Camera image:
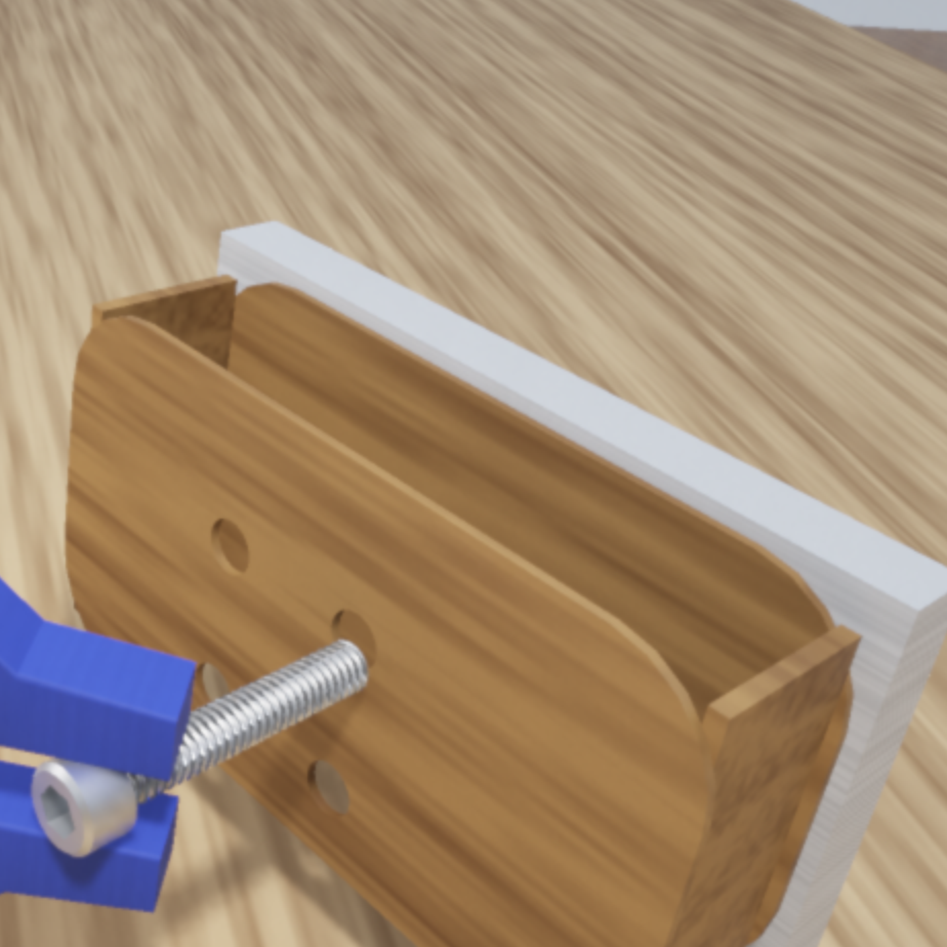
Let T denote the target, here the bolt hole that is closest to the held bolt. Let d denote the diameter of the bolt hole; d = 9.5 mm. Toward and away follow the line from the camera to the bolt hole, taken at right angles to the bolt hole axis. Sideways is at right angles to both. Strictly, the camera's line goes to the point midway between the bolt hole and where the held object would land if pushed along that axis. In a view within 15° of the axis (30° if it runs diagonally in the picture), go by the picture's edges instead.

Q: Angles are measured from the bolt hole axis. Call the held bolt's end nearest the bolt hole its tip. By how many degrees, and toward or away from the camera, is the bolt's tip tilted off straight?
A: 2 degrees, away from the camera.
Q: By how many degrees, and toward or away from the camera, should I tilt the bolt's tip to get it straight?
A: 2 degrees, toward the camera.
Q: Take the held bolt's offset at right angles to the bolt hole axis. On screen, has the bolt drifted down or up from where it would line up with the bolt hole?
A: Down
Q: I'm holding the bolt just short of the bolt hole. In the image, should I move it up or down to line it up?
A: up
